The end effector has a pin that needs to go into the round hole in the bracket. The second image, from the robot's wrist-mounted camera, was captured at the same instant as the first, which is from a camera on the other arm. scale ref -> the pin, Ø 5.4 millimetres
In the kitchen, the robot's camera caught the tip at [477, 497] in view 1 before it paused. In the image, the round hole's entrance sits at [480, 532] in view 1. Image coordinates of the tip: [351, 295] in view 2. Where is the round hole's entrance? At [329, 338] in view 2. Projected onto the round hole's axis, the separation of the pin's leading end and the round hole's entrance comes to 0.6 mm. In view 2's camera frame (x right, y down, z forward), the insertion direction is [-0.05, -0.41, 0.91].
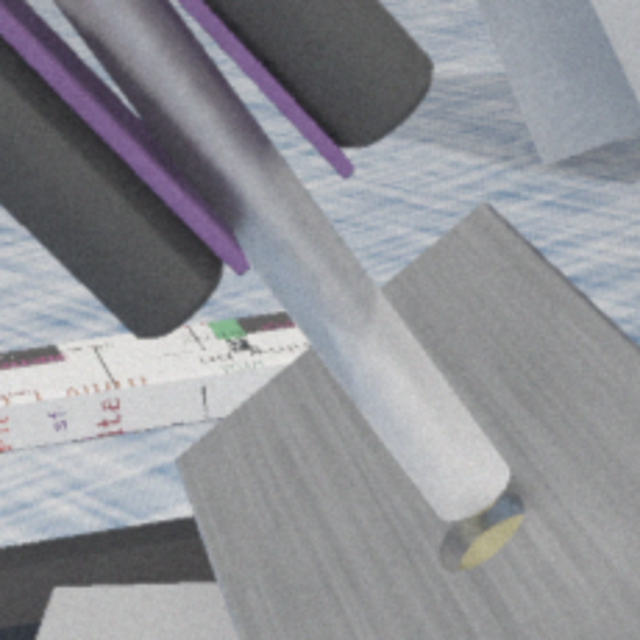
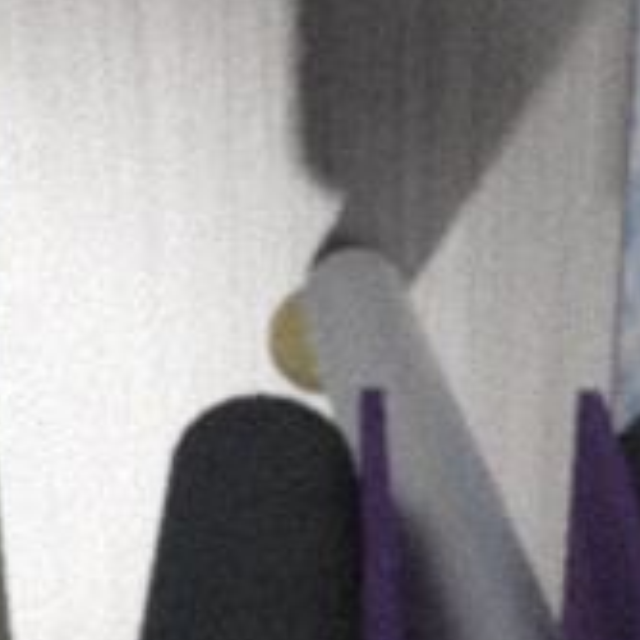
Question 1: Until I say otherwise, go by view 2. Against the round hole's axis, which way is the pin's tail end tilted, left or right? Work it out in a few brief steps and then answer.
Tip at [351, 295]
30 mm back along its center line: [466, 605]
If it were straight, that would be at [407, 612]
The difference has a component of 60.1 px right
At about 28.5 px/mm, that's 60.1 / 28.5 = 2.1 mm
Its tail end leans asin(2.1 / 30) = 4° that way, so its tip points left
=> Right
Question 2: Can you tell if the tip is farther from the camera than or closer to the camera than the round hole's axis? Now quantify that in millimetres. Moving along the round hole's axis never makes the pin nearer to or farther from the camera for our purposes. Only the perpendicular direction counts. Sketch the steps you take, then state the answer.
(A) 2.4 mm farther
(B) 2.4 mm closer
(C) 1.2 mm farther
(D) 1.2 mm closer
View 2: tip at [351, 295], round hole at [329, 338]
View 1: tip at [477, 497], round hole at [480, 532]
Let g be the gap along the axis, d the offset away from view 2's camera, and s the offset to the right in view 2
s ≈ 1.5 mm
In view 2 it looks -2.0 mm out along the axis: 0.4 g + 0.92 d - 0.02 s = -2.0
In view 1 it looks 1.8 mm out along the axis: 0.88 g - 0.47 d + 0.03 s = 1.8
Solving: g = 0.7 mm, d = -2.4 mm
=> B
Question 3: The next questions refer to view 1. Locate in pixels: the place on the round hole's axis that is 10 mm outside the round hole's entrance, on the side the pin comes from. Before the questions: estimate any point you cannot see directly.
[384, 422]
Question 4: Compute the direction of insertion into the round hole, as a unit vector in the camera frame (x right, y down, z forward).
[0.63, 0.68, 0.36]
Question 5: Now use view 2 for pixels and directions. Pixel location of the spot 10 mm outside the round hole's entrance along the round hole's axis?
[340, 423]
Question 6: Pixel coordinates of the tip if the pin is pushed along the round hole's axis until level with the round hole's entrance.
[351, 291]
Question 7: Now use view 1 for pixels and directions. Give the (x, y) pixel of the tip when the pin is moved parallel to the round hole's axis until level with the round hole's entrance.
[483, 504]
